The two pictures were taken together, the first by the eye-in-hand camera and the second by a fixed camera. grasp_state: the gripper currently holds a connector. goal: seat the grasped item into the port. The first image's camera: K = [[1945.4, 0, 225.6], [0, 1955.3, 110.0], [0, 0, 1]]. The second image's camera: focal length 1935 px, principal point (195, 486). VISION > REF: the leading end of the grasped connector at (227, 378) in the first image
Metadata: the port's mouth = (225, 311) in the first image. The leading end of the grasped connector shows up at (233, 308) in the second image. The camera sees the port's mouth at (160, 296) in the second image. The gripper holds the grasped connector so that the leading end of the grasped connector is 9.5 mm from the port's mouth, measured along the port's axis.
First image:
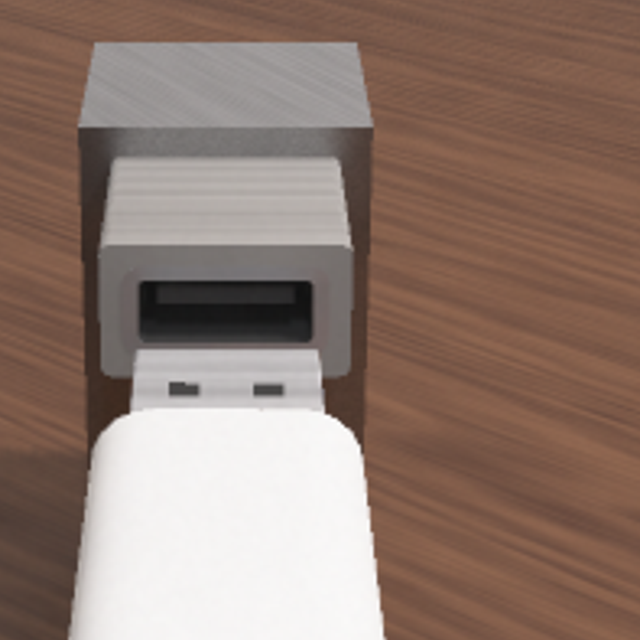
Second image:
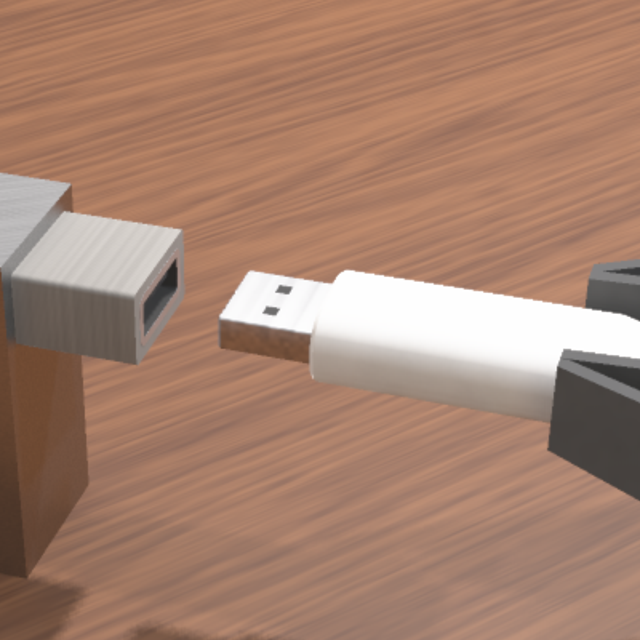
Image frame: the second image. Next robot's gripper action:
It's lined up and straight, so slide it straight in.
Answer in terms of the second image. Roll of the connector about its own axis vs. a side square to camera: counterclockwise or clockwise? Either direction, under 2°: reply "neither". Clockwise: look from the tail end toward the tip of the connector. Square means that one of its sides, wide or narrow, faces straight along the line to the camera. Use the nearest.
counterclockwise
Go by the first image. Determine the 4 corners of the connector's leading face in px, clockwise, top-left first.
(135, 347), (319, 347), (318, 408), (136, 408)
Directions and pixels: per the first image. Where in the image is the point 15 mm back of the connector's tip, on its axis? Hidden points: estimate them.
(226, 502)
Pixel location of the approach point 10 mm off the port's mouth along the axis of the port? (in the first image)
(225, 380)
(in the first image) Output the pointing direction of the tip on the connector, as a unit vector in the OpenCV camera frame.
[0.00, -0.35, 0.93]
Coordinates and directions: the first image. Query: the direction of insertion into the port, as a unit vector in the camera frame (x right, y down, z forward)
[0.00, -0.35, 0.94]
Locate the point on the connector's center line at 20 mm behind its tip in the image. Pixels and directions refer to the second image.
(391, 335)
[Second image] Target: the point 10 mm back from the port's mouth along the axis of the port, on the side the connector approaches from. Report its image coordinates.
(236, 309)
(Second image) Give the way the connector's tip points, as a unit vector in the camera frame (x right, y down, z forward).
[-0.94, -0.19, 0.27]
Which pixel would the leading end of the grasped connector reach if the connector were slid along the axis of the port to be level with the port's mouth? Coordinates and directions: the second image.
(160, 296)
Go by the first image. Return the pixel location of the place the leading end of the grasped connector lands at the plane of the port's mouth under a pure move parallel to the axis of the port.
(227, 312)
